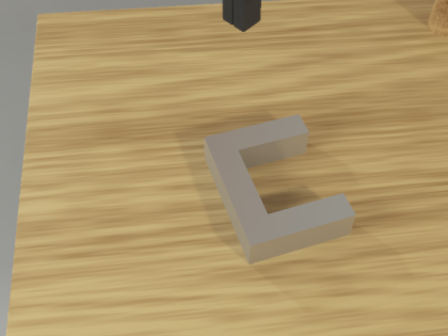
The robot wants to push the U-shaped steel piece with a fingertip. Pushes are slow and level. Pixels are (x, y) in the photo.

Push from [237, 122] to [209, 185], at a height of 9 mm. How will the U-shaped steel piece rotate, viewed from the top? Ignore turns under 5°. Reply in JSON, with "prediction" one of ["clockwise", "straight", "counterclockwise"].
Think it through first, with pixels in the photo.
In the photo, it goes mostly down.
The center of mass is at [265, 187].
The push's line passes left of the center of mass.
Pushing down, left of the center of mass, turns it counterclockwise.
Answer: {"prediction": "counterclockwise"}
